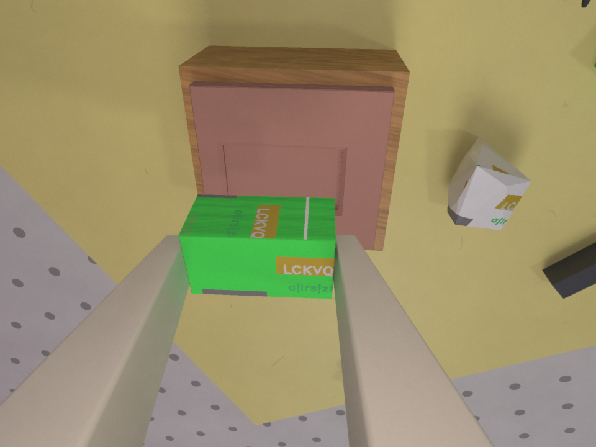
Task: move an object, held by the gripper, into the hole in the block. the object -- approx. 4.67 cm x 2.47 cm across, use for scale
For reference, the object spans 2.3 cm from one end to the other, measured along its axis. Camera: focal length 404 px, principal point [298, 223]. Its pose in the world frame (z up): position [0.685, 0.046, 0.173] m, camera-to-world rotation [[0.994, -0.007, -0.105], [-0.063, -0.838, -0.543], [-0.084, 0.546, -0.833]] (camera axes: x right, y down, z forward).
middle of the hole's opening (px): [282, 180]
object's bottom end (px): [267, 224]
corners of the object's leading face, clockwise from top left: [197, 193], [334, 197], [331, 253], [207, 249]
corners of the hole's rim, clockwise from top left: [221, 146], [342, 151], [338, 212], [227, 207]
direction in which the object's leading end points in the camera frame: [0.06, -0.60, 0.80]
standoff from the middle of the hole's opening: 44 mm
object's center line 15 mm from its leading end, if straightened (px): [260, 250]
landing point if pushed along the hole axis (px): [282, 170]

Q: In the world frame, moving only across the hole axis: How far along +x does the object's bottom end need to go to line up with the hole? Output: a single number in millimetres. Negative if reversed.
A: 0

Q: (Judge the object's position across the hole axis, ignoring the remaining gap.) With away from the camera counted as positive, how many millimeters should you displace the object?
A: 5 mm

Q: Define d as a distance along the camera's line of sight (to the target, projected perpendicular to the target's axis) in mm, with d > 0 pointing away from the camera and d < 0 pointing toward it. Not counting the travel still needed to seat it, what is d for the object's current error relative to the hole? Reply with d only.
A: -5

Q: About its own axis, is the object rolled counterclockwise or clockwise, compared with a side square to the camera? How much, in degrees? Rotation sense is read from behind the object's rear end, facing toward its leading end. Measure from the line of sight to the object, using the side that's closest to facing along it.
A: 12° counterclockwise

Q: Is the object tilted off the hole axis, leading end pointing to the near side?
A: yes

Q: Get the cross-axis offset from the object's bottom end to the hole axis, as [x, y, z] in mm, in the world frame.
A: [-0.4, -5.0, 0.0]

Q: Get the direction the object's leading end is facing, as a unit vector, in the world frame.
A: [-0.02, 0.06, -1.00]

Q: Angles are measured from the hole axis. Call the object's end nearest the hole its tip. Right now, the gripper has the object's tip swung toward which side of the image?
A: Left

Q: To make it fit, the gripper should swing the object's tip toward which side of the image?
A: Right
